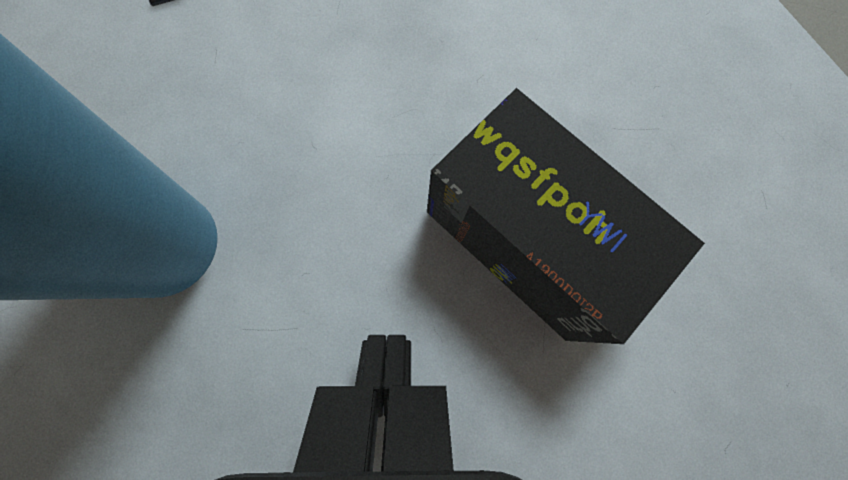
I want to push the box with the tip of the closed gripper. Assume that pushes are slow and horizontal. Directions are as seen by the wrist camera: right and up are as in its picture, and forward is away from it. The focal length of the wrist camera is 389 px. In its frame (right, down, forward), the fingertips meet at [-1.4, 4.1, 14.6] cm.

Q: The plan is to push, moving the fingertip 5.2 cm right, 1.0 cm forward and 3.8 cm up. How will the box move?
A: It slides along with almost no turn.

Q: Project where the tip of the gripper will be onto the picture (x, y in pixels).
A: [518, 245]

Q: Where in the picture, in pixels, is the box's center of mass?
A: [543, 225]

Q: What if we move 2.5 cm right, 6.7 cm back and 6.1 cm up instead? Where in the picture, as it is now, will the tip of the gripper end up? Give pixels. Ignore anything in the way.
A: [479, 142]

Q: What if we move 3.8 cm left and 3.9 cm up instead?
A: [285, 243]
